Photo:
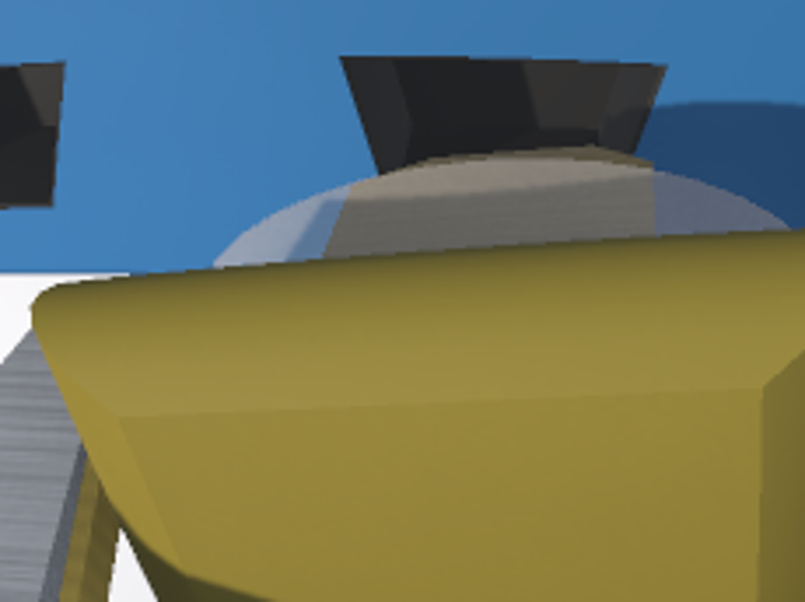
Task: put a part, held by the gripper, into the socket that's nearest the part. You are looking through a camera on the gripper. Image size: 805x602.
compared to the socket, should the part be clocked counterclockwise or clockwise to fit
clockwise
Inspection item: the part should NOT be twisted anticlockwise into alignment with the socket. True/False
True
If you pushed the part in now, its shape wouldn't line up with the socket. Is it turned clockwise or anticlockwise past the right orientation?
It's turned anticlockwise past it.
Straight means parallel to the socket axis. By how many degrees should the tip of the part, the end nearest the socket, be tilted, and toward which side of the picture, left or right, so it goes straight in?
4° to the left
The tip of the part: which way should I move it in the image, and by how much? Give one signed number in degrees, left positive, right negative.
4°
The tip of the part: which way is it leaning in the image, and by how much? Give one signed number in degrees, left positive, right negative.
-4°
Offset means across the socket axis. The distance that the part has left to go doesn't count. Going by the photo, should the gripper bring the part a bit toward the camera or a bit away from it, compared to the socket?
A bit toward the camera, 3.7 mm.
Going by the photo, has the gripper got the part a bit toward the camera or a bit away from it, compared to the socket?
A bit away from the camera, 3.7 mm.
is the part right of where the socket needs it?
yes
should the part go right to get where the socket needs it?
no
